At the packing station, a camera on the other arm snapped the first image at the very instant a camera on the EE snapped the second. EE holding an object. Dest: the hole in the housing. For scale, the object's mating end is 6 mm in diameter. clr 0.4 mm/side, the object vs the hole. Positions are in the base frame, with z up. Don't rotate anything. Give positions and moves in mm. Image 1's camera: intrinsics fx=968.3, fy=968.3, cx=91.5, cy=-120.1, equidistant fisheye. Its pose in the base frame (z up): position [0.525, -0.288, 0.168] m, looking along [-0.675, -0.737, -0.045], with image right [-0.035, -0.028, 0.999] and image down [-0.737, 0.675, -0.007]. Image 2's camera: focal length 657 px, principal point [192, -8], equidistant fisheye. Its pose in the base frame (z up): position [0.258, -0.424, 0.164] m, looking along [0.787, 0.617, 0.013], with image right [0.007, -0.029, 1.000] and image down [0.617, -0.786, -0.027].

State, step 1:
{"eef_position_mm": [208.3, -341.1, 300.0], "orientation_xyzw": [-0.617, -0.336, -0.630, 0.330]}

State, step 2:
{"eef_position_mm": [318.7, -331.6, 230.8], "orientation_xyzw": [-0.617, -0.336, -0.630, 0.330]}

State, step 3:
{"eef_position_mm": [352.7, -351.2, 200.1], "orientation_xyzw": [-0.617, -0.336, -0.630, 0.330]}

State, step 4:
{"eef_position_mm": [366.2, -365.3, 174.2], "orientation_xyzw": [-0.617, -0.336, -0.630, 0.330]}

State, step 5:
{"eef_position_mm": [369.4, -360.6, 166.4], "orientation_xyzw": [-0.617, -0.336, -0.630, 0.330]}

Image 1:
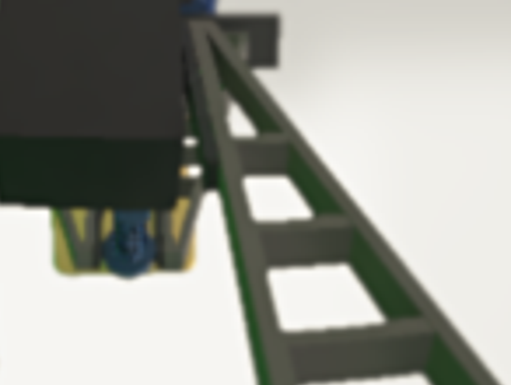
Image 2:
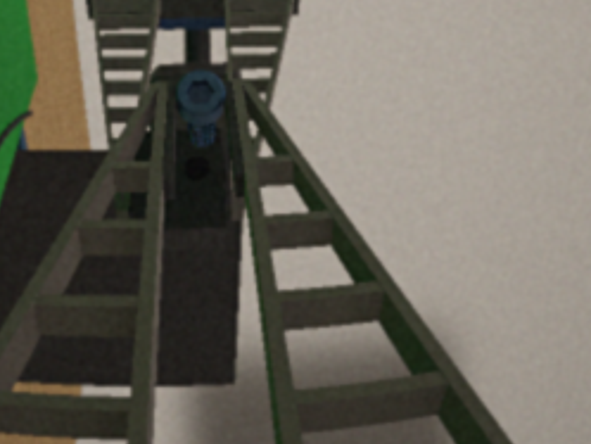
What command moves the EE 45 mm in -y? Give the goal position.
[369.4, -405.6, 166.4]

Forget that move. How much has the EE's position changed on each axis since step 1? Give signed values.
[161.1, -19.5, -133.6]

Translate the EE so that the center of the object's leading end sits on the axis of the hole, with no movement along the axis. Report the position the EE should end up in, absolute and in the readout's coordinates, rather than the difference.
[369.4, -358.4, 164.7]

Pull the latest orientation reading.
[-0.617, -0.336, -0.630, 0.330]
